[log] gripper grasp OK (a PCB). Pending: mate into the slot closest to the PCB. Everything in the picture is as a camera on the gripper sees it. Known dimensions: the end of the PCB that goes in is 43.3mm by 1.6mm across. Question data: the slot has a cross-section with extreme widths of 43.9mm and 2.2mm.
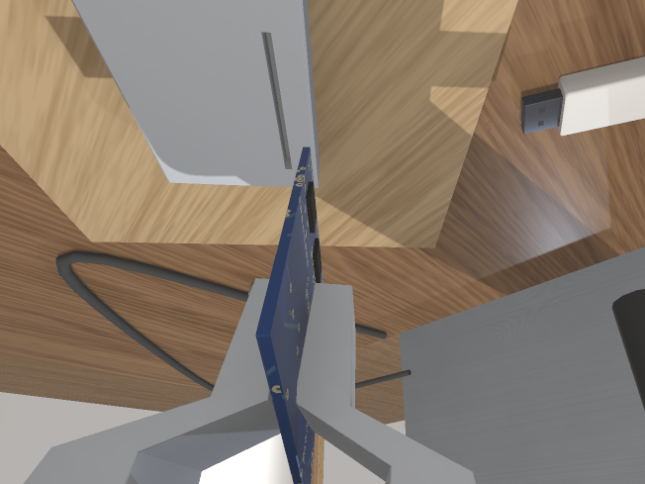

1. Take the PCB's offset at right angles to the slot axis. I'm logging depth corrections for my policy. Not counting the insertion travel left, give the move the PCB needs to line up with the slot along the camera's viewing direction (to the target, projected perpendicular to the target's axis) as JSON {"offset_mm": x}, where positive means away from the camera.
{"offset_mm": -4.5}
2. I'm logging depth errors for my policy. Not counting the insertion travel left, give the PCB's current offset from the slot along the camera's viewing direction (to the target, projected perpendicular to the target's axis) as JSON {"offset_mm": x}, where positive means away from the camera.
{"offset_mm": 4.5}
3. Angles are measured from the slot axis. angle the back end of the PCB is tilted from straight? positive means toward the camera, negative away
+23°
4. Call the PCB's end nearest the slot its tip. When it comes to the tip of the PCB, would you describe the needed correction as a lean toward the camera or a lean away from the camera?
Toward
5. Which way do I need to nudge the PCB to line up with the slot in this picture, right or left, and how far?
Left, 11.8 mm
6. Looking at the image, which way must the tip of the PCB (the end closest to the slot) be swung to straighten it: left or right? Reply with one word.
left
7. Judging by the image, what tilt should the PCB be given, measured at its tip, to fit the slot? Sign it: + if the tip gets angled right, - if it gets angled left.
-4°
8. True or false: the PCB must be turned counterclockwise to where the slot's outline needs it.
False
